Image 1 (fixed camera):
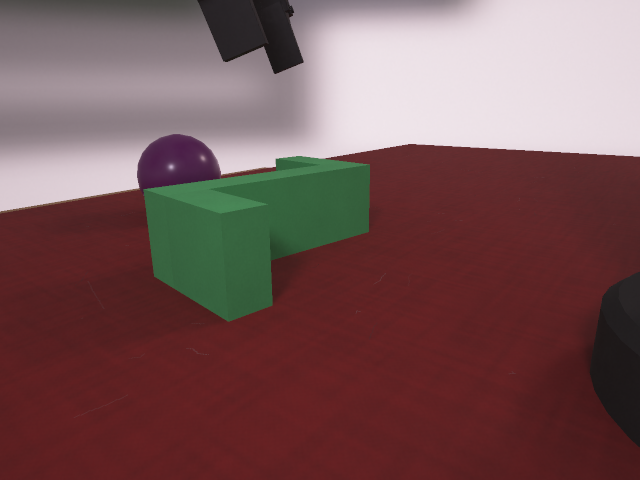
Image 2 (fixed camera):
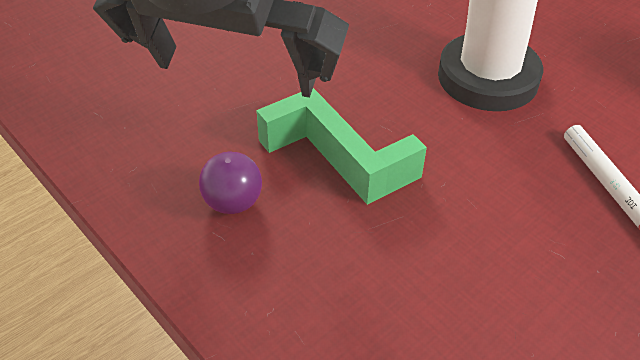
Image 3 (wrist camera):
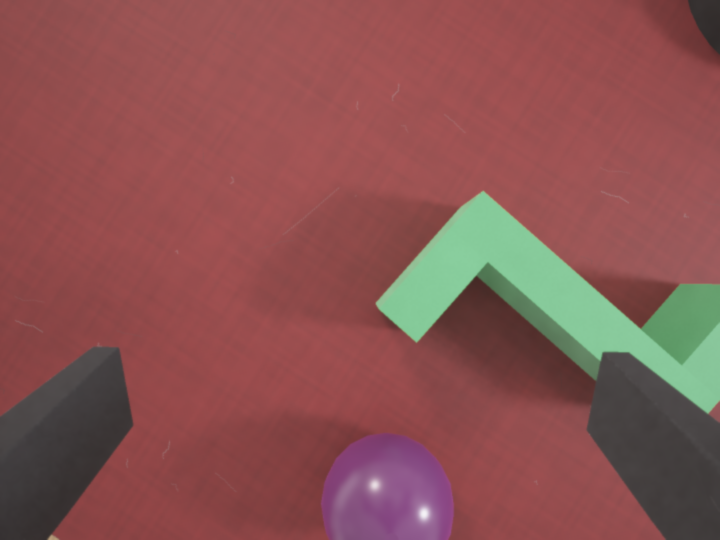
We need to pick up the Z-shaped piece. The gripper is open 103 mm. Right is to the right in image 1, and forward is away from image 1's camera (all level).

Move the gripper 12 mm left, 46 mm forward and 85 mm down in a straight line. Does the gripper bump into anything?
Yes.
